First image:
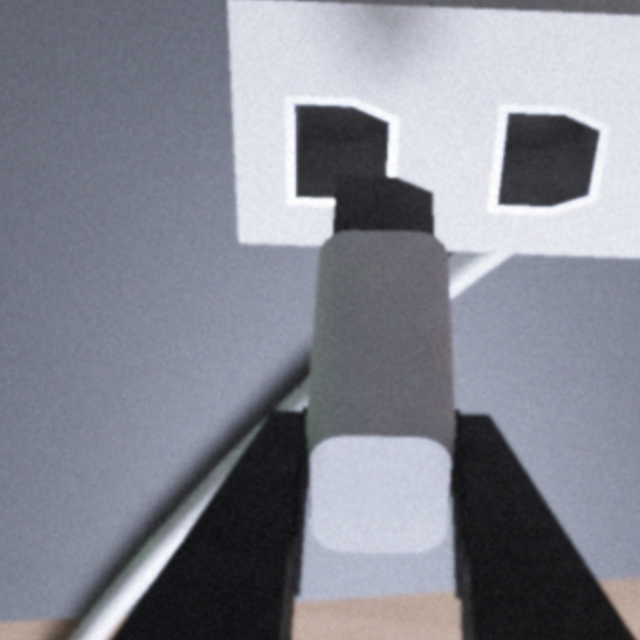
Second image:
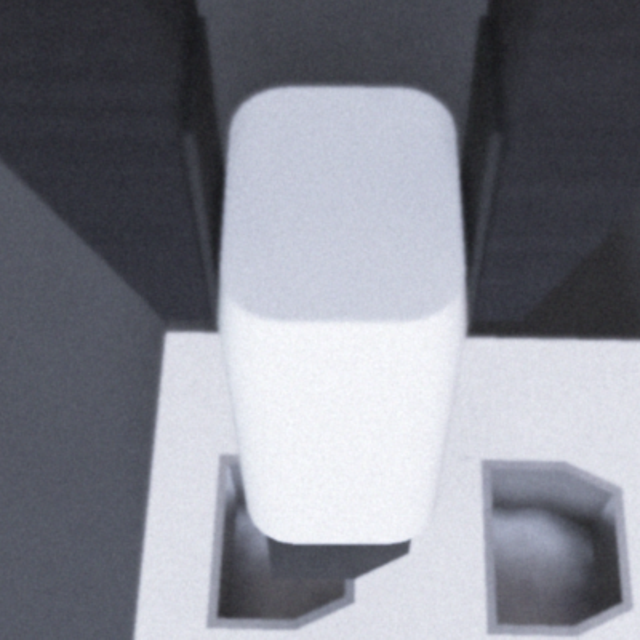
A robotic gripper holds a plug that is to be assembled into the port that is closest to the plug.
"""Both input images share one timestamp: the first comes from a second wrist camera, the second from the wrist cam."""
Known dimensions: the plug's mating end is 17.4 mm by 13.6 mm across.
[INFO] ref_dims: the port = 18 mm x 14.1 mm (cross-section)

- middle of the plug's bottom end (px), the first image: (384, 225)
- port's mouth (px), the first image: (341, 153)
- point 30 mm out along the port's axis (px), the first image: (333, 292)
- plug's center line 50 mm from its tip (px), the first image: (380, 485)
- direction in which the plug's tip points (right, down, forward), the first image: [0.00, -0.66, 0.75]
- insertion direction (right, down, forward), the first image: [0.01, -0.71, 0.70]
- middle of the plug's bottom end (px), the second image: (341, 496)
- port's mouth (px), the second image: (284, 539)
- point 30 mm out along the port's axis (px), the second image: (270, 445)
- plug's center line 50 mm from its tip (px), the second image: (342, 213)
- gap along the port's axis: 15.9 mm
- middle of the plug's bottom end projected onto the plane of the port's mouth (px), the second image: (341, 541)
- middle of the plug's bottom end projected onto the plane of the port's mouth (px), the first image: (385, 155)
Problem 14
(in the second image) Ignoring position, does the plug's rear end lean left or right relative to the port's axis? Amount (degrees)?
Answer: right, 1°
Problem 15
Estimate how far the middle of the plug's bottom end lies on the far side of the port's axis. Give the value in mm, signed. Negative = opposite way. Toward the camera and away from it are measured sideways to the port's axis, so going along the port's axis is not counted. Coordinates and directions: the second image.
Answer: -0.8
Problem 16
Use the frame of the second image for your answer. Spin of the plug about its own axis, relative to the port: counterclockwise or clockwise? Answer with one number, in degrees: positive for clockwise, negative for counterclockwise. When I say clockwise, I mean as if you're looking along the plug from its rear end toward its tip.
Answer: -1
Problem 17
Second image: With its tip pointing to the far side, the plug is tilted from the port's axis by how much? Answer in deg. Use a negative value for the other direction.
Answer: -4
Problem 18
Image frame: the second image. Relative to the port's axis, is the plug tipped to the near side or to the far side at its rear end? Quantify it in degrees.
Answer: far side, 4°
